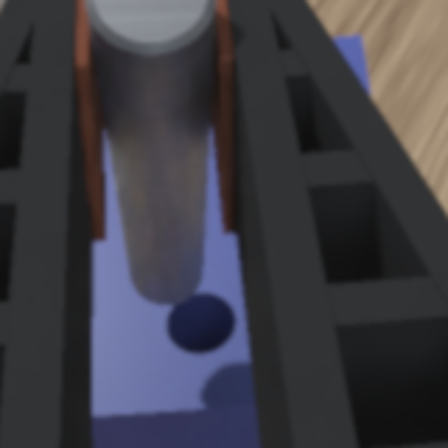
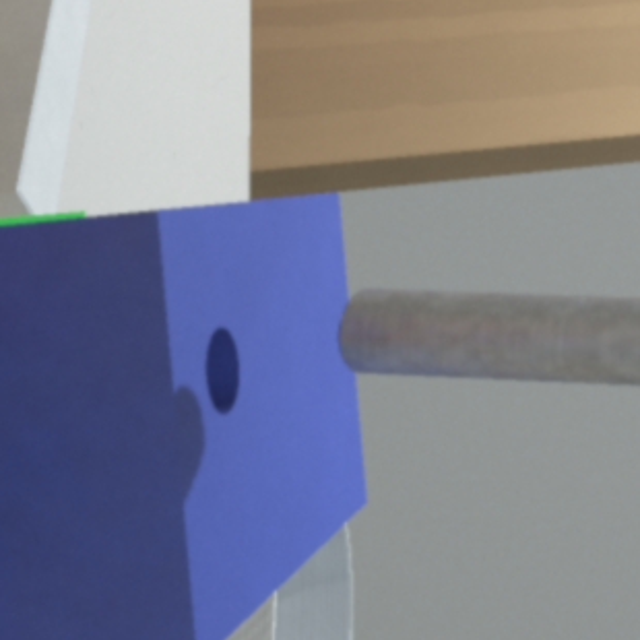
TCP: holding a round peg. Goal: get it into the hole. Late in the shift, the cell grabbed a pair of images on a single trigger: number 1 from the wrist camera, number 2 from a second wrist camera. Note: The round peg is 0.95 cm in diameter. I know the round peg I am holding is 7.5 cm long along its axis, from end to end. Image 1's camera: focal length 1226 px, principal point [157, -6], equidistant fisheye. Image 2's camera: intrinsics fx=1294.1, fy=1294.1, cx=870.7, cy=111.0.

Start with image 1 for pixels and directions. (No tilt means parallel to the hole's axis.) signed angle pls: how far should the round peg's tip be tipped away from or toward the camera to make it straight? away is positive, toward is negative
-17°
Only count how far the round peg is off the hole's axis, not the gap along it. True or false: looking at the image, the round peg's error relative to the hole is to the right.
False
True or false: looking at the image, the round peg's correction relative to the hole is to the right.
True
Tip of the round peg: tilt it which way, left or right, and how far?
3° to the right
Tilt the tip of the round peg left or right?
Right
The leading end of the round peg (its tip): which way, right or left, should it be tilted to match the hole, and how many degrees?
Right, 3°
